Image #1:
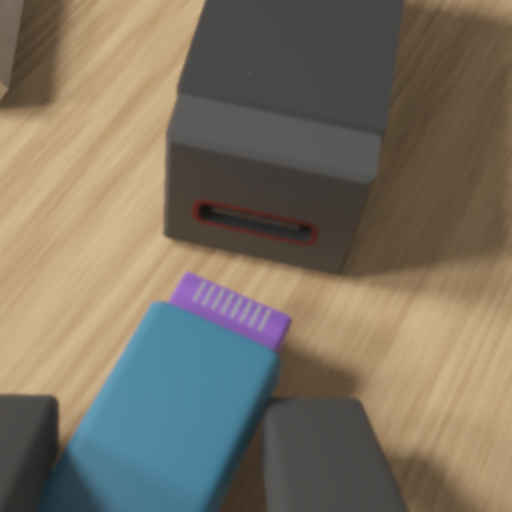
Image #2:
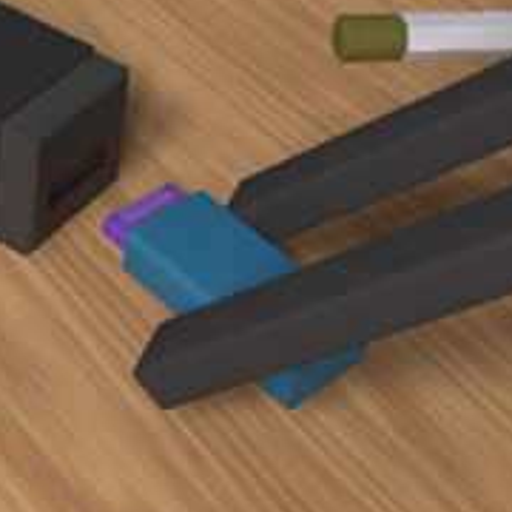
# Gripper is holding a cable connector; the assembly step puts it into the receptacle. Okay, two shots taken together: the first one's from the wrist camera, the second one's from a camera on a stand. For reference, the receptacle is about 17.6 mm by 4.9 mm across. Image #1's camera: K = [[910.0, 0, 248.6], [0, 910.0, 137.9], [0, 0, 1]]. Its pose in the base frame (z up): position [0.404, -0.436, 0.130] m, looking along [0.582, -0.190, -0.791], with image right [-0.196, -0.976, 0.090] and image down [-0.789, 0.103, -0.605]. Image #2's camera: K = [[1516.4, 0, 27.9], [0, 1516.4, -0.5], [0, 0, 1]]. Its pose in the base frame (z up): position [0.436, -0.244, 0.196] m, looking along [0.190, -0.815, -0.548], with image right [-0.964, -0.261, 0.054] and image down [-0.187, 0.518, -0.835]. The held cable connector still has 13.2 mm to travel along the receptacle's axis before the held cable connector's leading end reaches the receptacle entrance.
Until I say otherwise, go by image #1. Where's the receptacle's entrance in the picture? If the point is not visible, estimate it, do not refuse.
(254, 222)
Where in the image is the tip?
(238, 299)
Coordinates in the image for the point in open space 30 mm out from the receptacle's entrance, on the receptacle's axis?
(211, 410)
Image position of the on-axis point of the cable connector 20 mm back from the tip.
(173, 422)
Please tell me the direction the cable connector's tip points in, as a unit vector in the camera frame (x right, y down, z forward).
[0.42, -0.70, 0.58]
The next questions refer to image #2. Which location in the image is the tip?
(136, 207)
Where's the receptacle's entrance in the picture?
(78, 176)
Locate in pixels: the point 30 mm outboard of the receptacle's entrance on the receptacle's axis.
(213, 247)
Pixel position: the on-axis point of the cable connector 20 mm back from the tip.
(212, 269)
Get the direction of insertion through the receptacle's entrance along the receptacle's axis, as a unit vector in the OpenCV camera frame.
[-0.79, -0.37, 0.49]
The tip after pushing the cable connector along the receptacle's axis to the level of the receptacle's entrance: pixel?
(78, 176)
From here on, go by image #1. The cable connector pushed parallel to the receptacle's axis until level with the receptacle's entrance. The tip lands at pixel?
(255, 223)
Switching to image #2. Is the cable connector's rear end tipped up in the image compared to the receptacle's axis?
No
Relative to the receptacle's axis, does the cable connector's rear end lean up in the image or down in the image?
Down
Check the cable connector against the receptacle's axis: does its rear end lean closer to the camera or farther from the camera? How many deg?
9.3 degrees closer
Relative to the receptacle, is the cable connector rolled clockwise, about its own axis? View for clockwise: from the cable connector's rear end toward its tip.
No
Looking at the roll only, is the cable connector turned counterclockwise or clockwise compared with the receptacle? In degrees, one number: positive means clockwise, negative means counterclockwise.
-2.3
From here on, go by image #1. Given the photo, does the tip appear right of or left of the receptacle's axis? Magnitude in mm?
0 mm
